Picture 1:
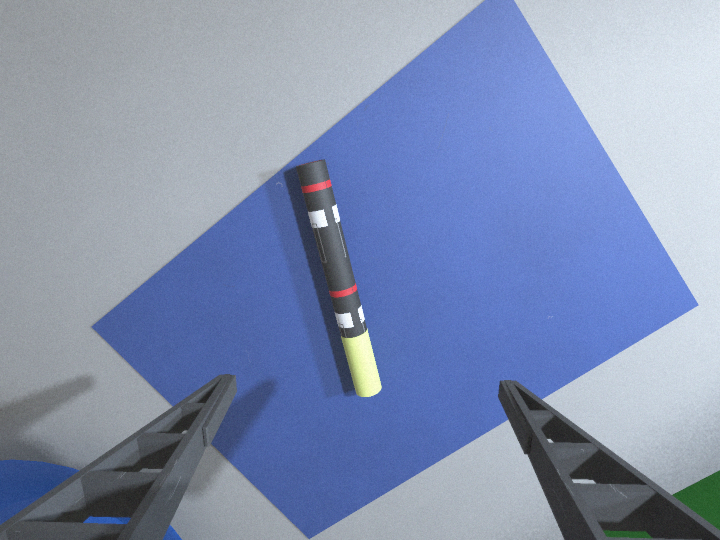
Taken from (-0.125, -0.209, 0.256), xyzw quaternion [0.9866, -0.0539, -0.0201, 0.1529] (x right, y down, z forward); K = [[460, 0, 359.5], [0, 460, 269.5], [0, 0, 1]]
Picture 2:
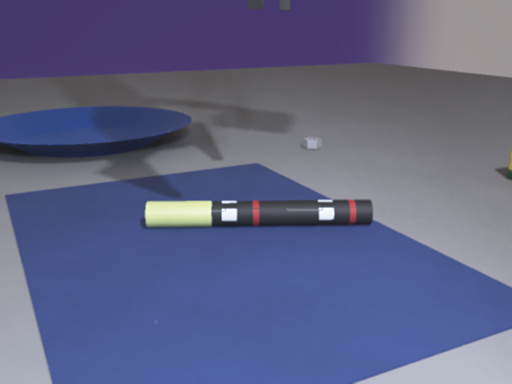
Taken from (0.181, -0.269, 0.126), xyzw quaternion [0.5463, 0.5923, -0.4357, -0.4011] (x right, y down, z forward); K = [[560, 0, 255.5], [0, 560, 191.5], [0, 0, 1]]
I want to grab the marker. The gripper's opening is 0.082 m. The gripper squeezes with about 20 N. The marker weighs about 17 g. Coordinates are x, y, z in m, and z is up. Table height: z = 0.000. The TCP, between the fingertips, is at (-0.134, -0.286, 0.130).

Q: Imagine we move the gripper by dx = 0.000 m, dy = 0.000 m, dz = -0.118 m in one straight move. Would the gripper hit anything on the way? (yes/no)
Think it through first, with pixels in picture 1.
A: Path of the gripper's tip: (366, 385) to (368, 270)
Height above the table: 0.130 m to 0.012 m
Nothing is in the way.
Answer: no

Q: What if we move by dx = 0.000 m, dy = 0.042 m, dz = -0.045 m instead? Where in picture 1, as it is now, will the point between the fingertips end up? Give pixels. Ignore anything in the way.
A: (355, 225)

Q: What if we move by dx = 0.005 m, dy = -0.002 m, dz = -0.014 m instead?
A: (381, 366)
